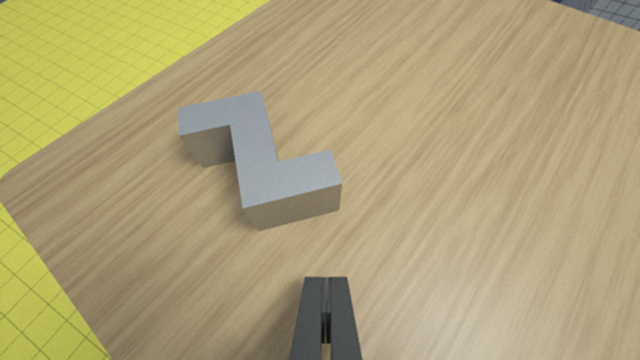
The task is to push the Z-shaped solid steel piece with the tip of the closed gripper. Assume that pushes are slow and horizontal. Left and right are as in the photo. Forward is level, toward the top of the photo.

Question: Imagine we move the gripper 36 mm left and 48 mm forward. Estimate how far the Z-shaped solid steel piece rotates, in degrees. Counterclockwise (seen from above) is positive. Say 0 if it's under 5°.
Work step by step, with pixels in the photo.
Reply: The push goes from (326, 291) to (260, 198).
In the photo, it goes mostly up.
The center of mass is at (259, 159). Projected to the push's height, it's at (262, 165).
The push's line passes left of the center of mass.
Pushing up, left of the center of mass, turns it clockwise.
Answer: -15

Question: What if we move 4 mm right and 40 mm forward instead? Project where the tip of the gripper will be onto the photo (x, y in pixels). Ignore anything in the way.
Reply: (333, 211)

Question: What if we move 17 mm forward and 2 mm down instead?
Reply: (325, 256)
